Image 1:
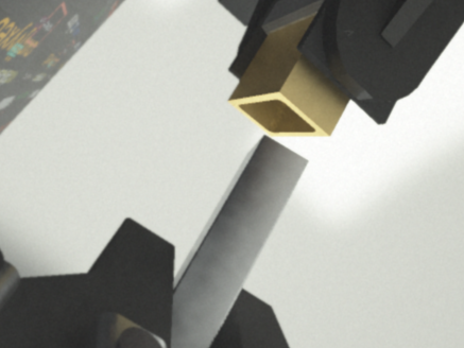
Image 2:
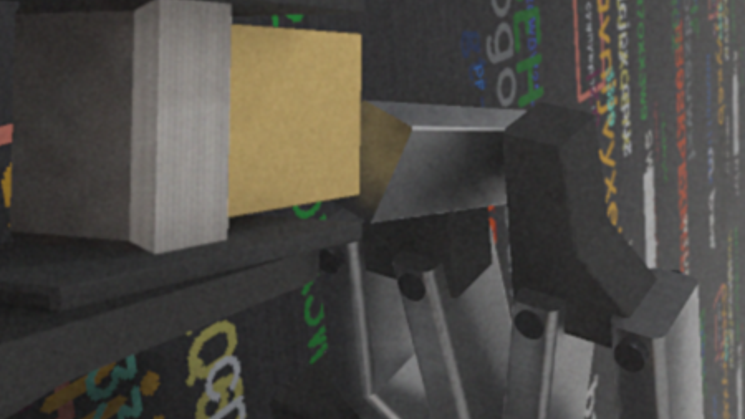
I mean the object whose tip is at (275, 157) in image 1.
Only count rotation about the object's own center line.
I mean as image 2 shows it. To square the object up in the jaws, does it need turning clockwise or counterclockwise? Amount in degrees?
Counterclockwise, 13°
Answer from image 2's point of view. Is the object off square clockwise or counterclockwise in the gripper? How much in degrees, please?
Clockwise, 13°
